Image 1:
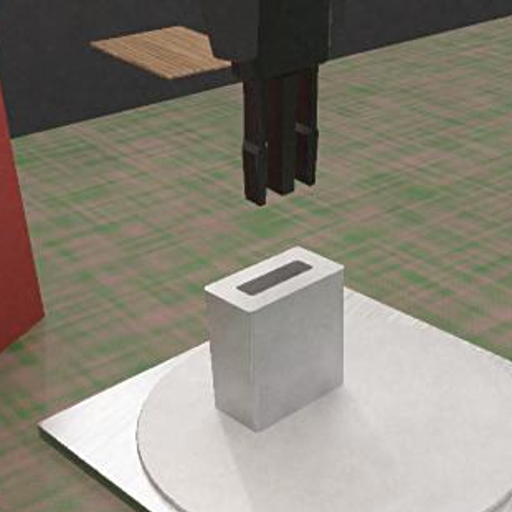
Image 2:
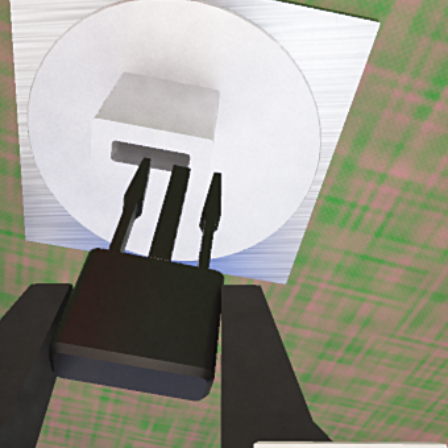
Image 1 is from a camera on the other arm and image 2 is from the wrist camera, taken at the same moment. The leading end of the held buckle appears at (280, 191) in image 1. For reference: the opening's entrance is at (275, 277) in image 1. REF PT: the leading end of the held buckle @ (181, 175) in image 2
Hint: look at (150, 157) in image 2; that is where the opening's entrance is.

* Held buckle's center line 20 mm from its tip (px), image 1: (281, 112)
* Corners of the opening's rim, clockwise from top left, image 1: (233, 287), (297, 259), (315, 267), (251, 296)
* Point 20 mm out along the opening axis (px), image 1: (271, 200)
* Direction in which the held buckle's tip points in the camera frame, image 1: [-0.03, 0.78, 0.62]
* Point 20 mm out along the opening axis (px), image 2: (135, 199)
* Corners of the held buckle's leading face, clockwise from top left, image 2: (142, 156), (222, 173), (217, 192), (140, 177)
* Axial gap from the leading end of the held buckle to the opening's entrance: 17.4 mm
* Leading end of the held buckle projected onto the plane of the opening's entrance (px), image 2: (189, 140)
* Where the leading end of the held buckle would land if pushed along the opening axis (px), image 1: (283, 255)

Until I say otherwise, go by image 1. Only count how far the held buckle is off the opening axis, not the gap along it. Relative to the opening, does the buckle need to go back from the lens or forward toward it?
Forward toward the lens, 11.7 mm.

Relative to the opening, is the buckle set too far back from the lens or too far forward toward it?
Too far back from the lens, 11.7 mm.

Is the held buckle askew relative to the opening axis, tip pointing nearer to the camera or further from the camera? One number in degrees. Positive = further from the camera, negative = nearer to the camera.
4

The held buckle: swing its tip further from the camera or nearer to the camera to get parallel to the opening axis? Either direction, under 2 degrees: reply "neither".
Nearer

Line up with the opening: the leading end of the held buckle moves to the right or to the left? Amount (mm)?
2.1 mm left

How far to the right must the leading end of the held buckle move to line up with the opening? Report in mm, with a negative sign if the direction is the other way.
-2.1

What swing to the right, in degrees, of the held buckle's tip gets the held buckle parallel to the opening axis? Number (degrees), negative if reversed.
2

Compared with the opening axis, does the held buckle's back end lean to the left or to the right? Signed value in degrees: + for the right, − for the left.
2

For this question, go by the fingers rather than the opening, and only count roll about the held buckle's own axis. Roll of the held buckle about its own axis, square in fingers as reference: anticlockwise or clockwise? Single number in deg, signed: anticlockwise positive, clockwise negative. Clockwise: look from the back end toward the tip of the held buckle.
-10

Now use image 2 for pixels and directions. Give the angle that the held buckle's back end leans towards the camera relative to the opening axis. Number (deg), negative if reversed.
-5

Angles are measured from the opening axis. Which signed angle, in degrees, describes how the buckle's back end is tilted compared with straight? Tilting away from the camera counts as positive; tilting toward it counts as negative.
+5°
